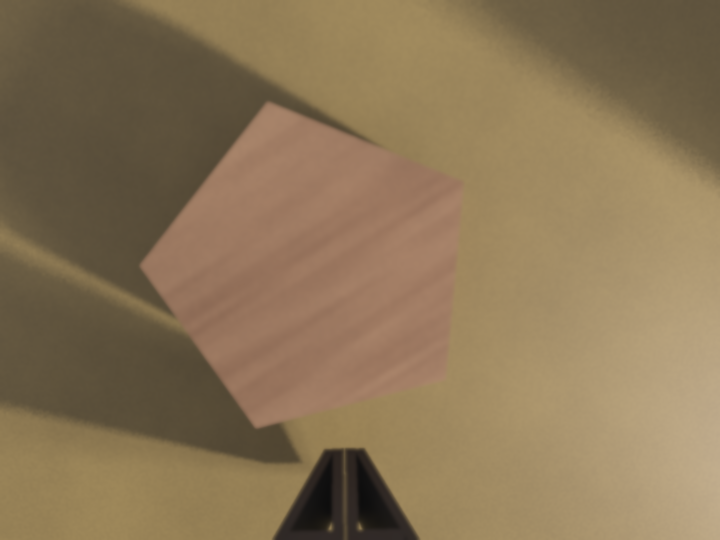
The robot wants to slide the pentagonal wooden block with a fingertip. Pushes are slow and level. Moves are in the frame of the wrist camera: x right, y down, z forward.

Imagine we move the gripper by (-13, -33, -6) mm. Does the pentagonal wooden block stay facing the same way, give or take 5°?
No

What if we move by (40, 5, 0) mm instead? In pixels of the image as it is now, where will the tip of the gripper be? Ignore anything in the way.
(547, 507)

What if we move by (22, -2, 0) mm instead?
(454, 470)
